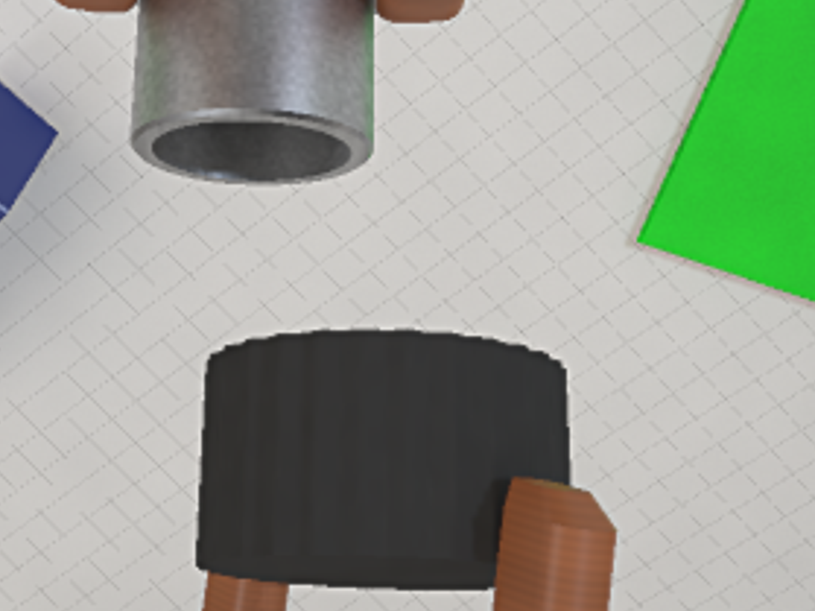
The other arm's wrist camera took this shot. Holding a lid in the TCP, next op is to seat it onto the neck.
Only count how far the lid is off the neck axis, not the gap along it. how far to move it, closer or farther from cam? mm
farther, 8.2 mm
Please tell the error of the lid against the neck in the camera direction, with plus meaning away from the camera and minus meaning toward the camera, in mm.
-8.2 mm
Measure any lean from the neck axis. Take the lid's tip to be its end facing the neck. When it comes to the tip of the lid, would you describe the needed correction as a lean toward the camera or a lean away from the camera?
Toward
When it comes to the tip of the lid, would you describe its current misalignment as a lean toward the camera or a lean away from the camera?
Away
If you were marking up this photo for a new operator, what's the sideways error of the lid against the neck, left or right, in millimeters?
Right, 11.4 mm
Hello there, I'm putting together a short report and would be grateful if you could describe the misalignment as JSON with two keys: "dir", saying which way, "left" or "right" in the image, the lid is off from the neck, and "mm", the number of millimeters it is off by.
{"dir": "right", "mm": 11.4}
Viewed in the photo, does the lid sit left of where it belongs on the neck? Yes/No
No
